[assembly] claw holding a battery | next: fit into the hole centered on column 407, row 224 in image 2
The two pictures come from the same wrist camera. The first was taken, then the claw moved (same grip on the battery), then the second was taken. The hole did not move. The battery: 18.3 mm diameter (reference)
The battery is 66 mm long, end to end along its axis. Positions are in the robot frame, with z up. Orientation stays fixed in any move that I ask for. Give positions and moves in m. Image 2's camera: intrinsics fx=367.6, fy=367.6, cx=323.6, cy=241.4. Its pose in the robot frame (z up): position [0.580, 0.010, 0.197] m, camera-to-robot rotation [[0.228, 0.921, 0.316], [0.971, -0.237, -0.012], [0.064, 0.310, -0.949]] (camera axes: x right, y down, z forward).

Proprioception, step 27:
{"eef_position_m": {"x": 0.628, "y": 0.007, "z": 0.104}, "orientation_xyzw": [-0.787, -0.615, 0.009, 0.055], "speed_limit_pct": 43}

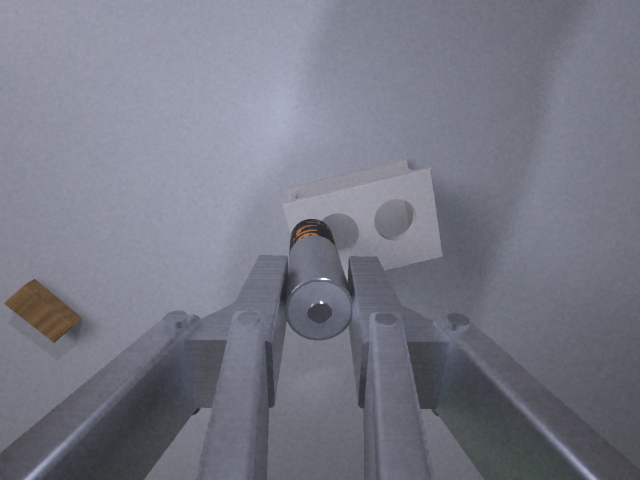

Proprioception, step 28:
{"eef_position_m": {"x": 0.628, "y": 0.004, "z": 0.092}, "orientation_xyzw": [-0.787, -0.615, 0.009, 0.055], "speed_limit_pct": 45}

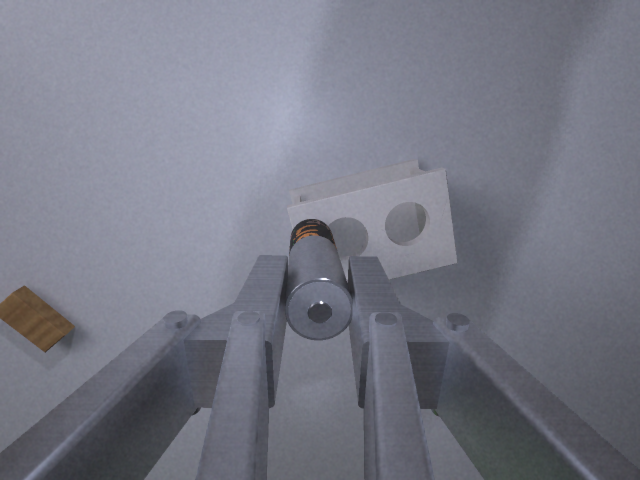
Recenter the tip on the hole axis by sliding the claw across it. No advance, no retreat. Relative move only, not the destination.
{"x": 0.004, "y": 0.042, "z": 0.000}
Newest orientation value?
[-0.787, -0.615, 0.009, 0.055]
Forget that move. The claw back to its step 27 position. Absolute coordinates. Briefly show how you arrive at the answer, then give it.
Now at {"x": 0.628, "y": 0.004, "z": 0.092}
Move by {"x": 0.000, "y": 0.003, "z": 0.012}
x: 0.628 + 0.000 = 0.628
y: 0.004 + 0.003 = 0.007
z: 0.092 + 0.012 = 0.104
Answer: {"x": 0.628, "y": 0.007, "z": 0.104}
